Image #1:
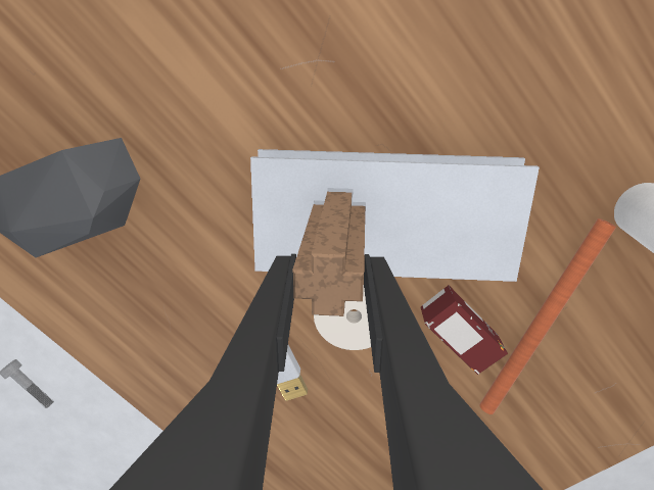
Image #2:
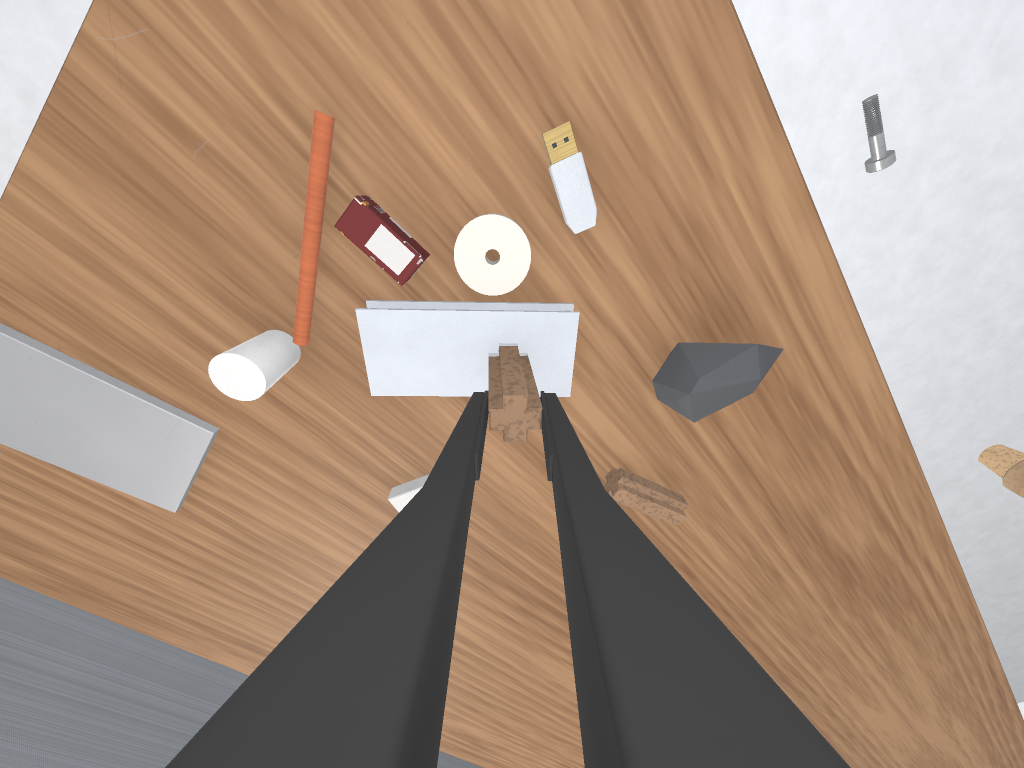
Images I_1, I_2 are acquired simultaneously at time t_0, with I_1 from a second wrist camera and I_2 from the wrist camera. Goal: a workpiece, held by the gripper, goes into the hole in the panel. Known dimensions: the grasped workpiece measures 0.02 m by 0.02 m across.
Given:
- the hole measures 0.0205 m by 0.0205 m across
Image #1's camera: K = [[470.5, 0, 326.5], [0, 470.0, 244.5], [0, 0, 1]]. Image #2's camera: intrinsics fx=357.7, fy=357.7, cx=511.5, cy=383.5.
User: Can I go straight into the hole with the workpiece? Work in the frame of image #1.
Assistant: Not yet. Tilt the workpiece's tail end 2.5° toward the viewer, pivoting on its tip. Then push it straight in.

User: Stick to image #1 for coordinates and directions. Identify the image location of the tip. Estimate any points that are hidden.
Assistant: x=339, y=215

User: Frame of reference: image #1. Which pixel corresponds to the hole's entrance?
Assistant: x=339, y=213

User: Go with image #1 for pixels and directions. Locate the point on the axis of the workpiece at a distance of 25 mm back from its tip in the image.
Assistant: x=335, y=242

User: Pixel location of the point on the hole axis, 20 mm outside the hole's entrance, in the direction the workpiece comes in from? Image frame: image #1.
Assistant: x=338, y=231

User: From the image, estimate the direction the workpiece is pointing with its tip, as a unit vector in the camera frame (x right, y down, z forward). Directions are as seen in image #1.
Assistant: [0.08, -0.42, 0.90]

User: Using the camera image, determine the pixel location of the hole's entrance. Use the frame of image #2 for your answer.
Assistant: x=508, y=361

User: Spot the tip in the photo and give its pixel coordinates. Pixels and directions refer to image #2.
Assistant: x=508, y=364

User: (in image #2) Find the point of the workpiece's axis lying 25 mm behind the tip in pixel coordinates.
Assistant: x=511, y=385

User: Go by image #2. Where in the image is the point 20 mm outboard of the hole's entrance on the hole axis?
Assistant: x=508, y=379

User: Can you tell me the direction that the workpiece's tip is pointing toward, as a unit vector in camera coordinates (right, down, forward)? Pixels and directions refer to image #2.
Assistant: [-0.06, -0.43, 0.90]

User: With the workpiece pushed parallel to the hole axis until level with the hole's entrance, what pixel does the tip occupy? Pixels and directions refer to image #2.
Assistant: x=508, y=361

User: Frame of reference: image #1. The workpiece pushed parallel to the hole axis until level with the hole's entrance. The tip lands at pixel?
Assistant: x=339, y=213

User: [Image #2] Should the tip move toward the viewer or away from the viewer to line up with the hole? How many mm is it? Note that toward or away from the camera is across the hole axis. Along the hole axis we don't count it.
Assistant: 0.0 mm

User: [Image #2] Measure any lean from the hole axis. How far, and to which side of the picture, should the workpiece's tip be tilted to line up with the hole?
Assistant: 2.2° to the right
